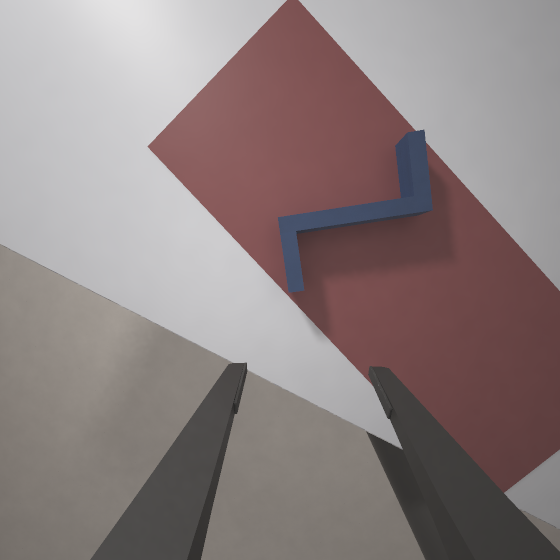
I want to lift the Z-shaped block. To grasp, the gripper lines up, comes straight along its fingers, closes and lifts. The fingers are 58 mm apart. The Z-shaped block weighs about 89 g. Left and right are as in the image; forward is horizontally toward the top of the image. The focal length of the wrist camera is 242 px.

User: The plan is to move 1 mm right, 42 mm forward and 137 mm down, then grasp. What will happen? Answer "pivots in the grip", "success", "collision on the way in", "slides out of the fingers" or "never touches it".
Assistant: success

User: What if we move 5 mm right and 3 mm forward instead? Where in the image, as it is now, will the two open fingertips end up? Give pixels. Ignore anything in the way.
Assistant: (256, 361) and (378, 364)

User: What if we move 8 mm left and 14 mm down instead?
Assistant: (236, 355) and (344, 358)
